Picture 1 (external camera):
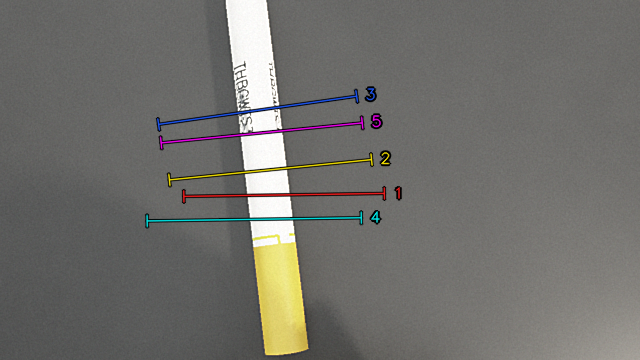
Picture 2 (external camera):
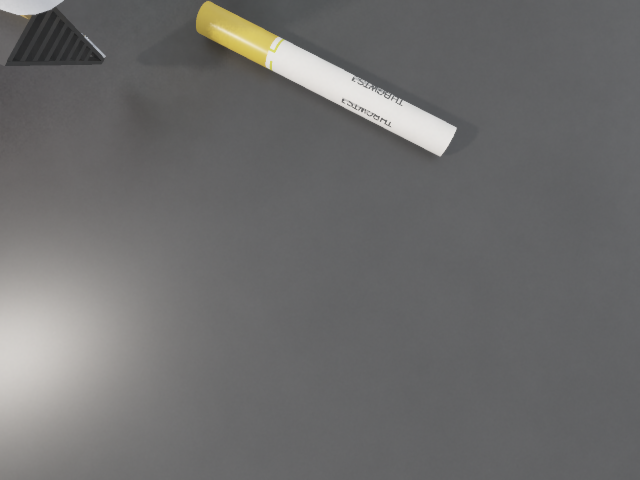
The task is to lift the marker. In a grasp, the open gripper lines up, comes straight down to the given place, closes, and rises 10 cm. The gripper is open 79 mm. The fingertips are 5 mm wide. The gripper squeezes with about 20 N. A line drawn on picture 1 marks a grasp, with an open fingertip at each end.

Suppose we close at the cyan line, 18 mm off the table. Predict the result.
The fingers miss it, and close on air.

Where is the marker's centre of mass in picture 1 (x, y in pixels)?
(265, 168)
